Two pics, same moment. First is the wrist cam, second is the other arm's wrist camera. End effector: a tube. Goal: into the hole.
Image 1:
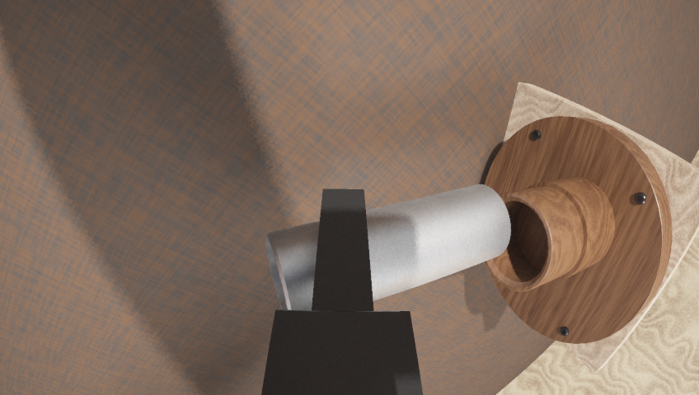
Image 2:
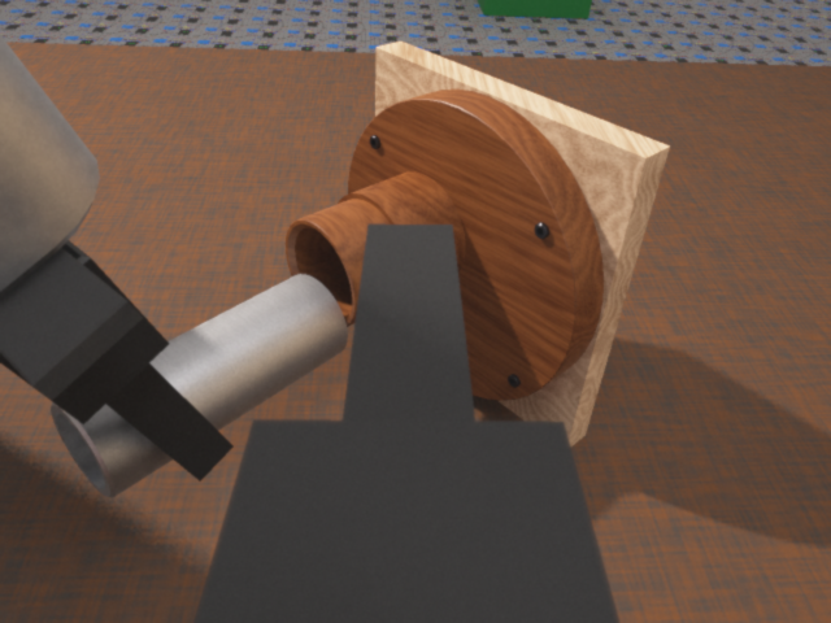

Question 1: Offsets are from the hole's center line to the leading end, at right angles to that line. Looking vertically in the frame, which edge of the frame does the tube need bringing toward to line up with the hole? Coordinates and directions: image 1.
The bottom edge
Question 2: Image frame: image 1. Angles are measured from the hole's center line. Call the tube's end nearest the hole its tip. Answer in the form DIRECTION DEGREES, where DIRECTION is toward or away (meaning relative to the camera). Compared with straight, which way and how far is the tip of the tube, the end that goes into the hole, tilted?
toward 4
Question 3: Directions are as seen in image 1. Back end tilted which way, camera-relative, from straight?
Away from the camera.
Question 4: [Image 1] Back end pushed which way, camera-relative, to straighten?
Toward the camera.
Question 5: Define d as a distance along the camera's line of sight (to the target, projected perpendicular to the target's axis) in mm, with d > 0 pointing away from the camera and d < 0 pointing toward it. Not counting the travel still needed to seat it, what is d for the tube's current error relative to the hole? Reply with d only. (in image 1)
12.3
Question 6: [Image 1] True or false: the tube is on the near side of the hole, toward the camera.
False
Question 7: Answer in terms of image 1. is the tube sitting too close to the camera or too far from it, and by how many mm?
too far from the camera, 12.3 mm
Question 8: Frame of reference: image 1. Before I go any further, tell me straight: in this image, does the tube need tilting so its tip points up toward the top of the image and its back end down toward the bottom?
No
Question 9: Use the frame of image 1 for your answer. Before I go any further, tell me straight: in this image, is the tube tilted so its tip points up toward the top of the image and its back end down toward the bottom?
Yes
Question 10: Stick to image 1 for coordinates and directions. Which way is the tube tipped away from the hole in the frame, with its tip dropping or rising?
rising
